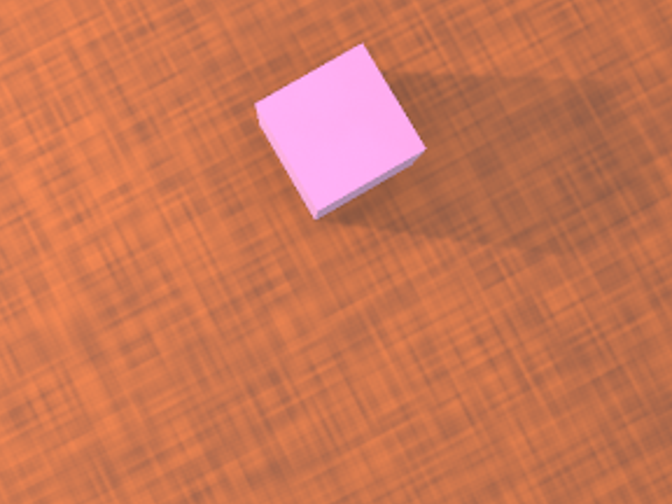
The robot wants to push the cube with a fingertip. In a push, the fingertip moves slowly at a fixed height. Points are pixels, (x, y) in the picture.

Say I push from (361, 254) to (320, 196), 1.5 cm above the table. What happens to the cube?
It slides, and turns clockwise by about 30° (seen from above).
